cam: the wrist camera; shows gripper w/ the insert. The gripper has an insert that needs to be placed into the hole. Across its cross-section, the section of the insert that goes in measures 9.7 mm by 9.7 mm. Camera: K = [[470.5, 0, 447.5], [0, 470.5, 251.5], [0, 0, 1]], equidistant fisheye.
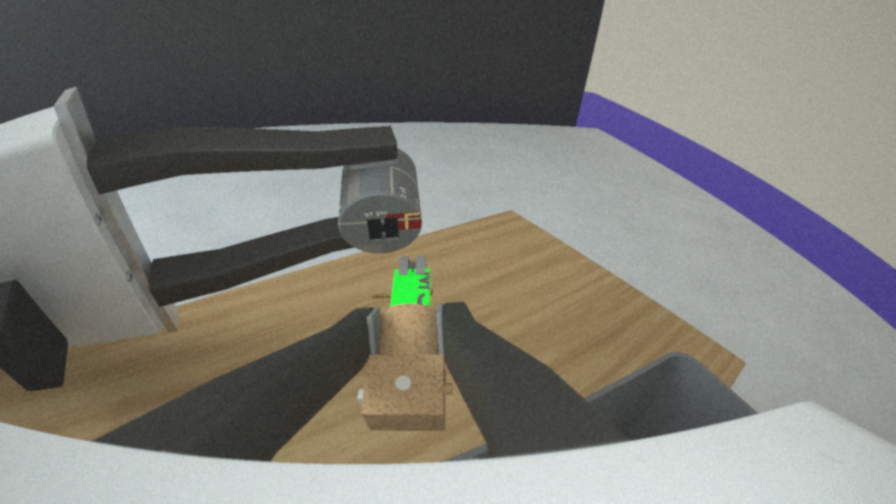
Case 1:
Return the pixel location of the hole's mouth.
(383, 229)
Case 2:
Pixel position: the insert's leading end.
(414, 263)
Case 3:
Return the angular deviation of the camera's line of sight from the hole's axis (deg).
44.6°
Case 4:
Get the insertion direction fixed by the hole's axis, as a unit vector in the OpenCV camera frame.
[-0.12, -0.73, 0.67]
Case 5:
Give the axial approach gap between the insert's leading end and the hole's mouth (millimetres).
12 mm
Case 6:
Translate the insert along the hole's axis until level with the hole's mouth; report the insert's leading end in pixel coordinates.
(411, 241)
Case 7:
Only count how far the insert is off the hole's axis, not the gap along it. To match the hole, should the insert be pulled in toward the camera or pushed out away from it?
Pulled in
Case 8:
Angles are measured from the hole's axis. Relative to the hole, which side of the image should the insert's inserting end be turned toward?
Left
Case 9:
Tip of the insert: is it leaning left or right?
Right.
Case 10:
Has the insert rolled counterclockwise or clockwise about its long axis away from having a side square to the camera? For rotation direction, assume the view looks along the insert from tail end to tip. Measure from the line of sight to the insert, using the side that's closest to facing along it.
counterclockwise
